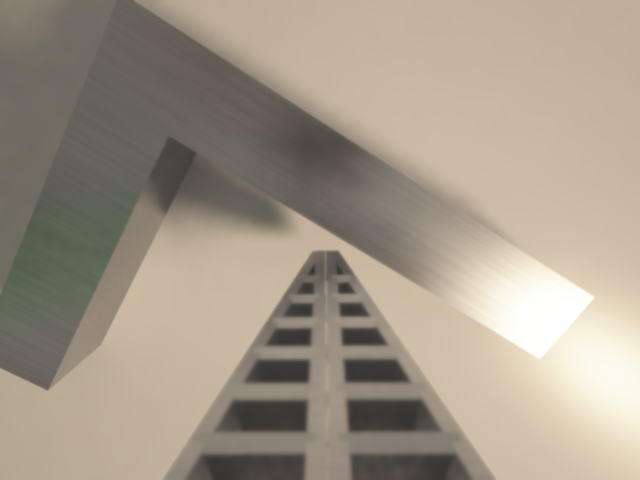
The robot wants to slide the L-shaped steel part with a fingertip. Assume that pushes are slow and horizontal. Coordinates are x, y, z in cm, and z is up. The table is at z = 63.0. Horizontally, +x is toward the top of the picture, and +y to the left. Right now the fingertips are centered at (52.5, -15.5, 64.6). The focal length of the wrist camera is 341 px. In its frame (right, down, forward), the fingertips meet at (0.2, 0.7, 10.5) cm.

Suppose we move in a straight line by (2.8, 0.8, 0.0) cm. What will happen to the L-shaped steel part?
It slides, and turns counterclockwise by about 10° (seen from above).

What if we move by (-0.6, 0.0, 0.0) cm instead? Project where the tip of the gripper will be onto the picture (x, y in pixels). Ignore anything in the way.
(325, 281)
